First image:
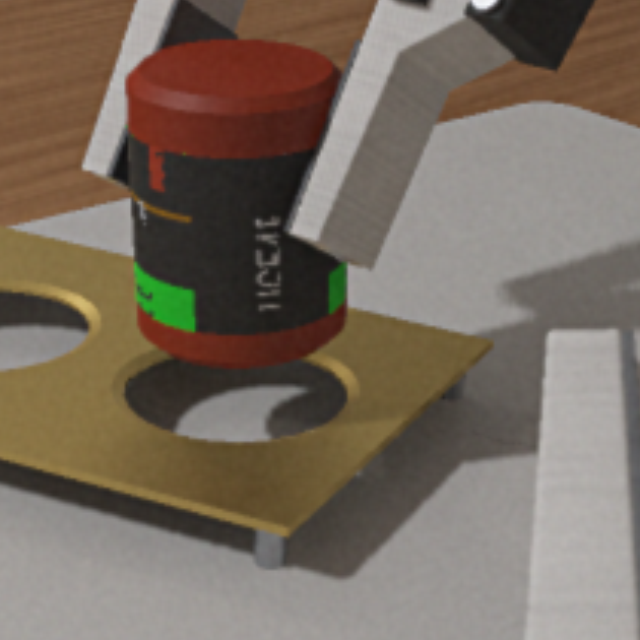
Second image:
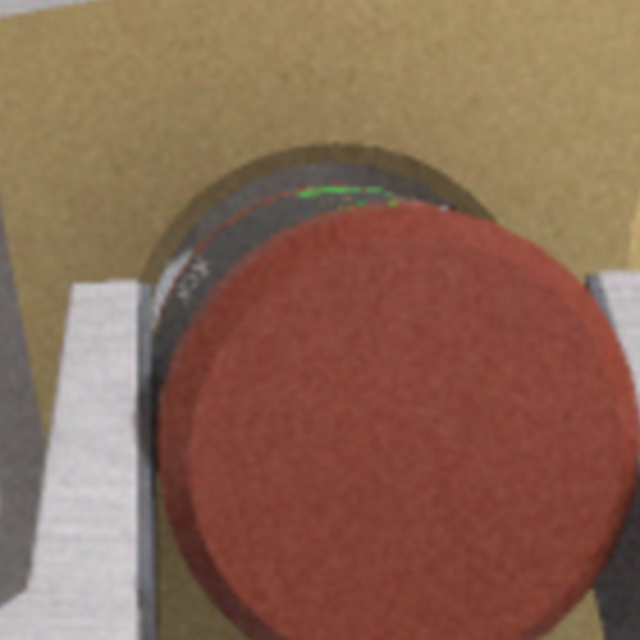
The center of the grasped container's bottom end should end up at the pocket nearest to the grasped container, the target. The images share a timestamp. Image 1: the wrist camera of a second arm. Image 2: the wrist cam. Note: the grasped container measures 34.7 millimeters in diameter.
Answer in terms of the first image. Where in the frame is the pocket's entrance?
(236, 386)

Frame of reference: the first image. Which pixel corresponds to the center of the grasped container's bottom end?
(243, 328)

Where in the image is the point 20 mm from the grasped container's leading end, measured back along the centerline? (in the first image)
(240, 217)

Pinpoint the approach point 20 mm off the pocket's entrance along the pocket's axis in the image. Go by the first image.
(239, 278)

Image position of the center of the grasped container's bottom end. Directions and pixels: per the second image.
(332, 369)

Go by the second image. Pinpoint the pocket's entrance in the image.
(334, 351)

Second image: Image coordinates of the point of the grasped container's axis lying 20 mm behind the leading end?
(361, 401)

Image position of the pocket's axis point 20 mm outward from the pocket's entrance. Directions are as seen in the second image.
(356, 389)

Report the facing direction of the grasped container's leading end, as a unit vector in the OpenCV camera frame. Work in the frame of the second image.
[-0.04, -0.08, 1.00]

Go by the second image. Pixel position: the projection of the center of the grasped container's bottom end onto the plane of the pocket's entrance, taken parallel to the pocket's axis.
(322, 348)

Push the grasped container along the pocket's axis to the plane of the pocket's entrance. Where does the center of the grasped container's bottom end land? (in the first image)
(241, 389)

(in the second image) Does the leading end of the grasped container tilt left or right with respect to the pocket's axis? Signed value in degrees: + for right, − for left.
-1

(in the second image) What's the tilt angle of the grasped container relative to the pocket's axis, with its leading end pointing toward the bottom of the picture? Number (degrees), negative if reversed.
+3

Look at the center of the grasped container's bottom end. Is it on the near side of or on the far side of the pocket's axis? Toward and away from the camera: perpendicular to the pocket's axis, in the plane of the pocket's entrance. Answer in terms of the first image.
near side

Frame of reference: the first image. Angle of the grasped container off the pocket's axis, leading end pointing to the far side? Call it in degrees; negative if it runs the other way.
+1
